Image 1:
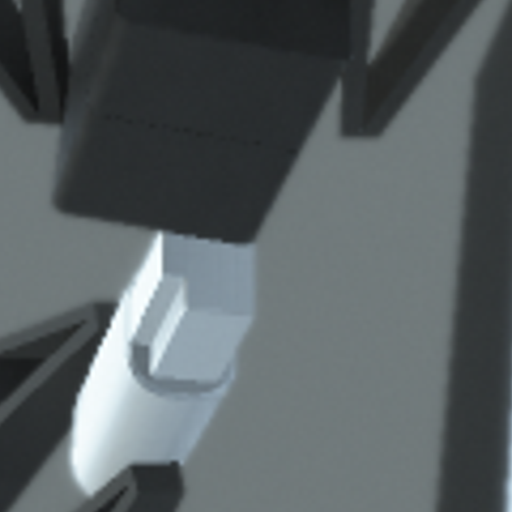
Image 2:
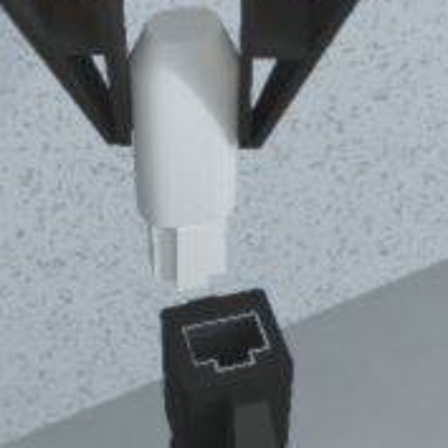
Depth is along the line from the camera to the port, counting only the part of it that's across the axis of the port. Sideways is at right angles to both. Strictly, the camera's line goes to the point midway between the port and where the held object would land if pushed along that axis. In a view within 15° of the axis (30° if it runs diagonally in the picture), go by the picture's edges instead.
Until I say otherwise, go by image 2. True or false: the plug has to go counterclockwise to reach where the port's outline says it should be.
True.
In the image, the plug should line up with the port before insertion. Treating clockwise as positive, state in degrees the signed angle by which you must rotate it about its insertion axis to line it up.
-4°
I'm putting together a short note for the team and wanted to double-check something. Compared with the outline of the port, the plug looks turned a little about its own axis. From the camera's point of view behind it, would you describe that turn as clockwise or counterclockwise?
Clockwise
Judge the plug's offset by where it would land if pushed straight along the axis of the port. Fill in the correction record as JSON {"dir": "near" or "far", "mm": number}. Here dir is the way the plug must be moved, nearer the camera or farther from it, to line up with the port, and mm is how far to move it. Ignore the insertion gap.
{"dir": "near", "mm": 6.9}
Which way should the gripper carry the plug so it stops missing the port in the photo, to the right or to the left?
It should carry it to the right.
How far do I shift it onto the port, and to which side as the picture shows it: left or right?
6.5 mm to the right
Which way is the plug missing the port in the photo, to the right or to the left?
It's missing it to the left.
